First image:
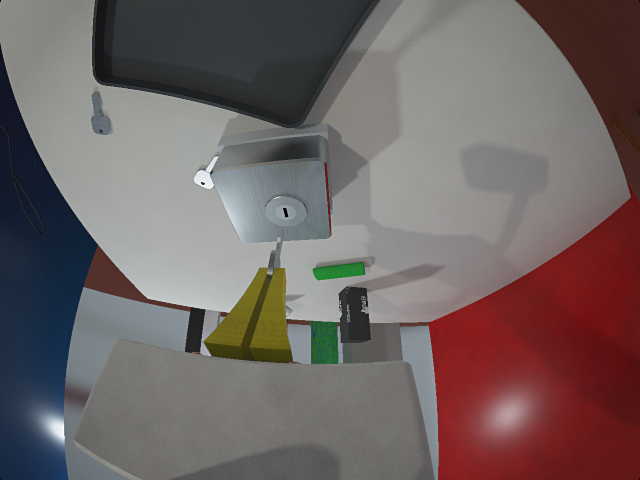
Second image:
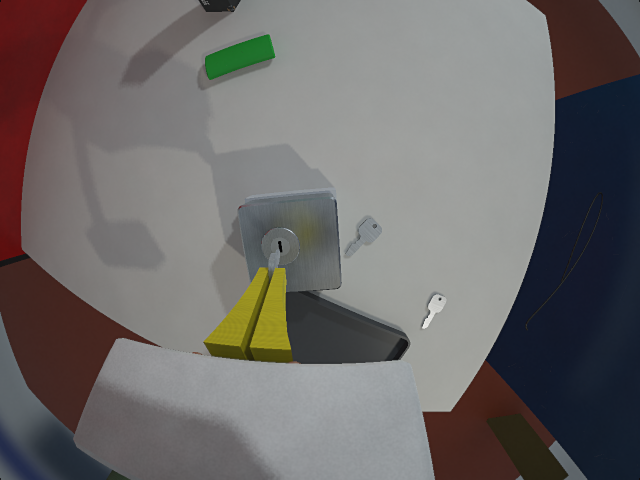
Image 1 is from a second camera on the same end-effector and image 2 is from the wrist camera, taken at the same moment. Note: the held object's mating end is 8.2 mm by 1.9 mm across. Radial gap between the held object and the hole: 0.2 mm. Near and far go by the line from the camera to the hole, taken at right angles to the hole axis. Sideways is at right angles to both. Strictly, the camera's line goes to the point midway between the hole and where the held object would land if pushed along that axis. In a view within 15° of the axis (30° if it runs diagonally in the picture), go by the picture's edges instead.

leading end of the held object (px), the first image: [282, 227]
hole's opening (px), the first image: [285, 212]
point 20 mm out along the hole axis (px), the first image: [283, 235]
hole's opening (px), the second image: [280, 246]
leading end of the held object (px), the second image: [278, 253]
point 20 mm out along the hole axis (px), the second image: [275, 256]
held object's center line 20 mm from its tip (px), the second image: [275, 264]
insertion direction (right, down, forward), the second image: [0.00, -0.28, 0.96]
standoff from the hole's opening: 13.5 mm
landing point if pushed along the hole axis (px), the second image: [281, 247]
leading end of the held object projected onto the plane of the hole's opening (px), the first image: [284, 212]

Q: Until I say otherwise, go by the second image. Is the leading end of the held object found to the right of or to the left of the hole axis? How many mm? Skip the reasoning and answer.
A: right, 1.0 mm

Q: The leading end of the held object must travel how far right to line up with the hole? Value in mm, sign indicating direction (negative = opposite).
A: -1.0

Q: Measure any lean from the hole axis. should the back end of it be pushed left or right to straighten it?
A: left

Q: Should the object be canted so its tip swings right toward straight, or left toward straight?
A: Right

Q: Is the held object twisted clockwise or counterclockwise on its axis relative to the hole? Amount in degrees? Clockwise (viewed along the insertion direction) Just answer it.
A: clockwise, 5°
